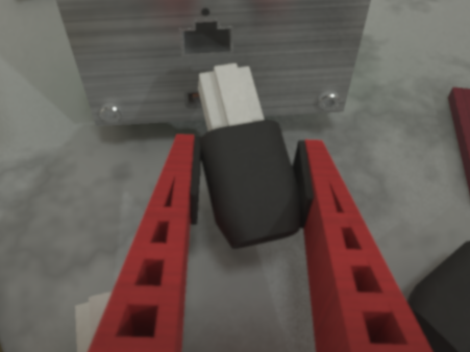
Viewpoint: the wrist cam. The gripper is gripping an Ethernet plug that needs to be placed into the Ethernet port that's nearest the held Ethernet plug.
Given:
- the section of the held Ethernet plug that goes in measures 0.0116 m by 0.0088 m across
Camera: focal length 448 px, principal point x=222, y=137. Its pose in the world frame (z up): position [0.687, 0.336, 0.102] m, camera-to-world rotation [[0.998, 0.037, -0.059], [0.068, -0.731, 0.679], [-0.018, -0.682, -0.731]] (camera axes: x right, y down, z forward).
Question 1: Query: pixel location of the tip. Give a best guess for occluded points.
x=222, y=76
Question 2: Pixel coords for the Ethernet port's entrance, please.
x=207, y=41
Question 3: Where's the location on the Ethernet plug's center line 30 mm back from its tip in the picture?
x=254, y=199
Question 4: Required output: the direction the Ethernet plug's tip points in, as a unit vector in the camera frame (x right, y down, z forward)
[-0.22, -0.91, 0.35]
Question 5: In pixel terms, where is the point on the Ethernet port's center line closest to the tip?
x=209, y=70
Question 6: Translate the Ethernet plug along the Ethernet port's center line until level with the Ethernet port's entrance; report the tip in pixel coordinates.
x=219, y=47
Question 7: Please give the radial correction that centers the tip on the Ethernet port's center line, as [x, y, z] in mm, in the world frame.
[-3.1, -0.4, 2.1]
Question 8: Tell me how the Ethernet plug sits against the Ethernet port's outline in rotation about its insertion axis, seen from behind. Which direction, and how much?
Clockwise, 3 degrees
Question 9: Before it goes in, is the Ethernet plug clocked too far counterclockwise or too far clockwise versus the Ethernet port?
clockwise
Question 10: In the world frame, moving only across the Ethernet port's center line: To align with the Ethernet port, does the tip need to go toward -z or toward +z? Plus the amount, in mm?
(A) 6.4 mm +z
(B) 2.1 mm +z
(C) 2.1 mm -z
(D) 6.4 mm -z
B
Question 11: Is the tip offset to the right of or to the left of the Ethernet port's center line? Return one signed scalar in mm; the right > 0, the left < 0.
3.1
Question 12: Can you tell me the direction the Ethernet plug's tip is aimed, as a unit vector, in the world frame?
[-0.28, 0.89, 0.37]
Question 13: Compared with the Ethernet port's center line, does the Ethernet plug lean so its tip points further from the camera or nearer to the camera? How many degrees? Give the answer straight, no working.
Nearer, 22 degrees
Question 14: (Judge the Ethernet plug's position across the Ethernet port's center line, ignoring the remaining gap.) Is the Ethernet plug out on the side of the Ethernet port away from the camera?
Yes
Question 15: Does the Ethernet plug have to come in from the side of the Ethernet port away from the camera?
Yes
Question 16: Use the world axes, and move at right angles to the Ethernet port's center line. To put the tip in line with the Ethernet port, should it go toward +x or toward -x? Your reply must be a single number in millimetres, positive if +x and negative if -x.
-3.1
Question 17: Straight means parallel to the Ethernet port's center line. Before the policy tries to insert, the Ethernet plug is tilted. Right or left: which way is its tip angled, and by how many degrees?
Left, 8 degrees
